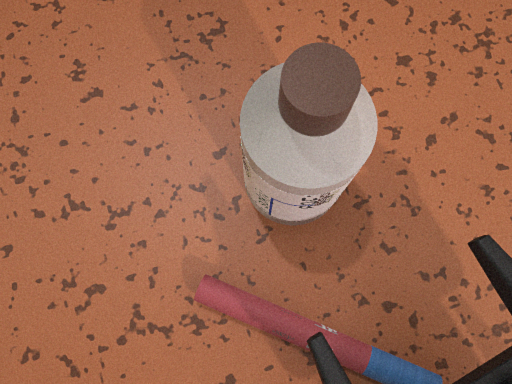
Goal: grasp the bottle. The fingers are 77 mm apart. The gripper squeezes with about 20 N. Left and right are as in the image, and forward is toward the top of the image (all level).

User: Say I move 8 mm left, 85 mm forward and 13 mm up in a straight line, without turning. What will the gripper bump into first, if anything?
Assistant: The bottle
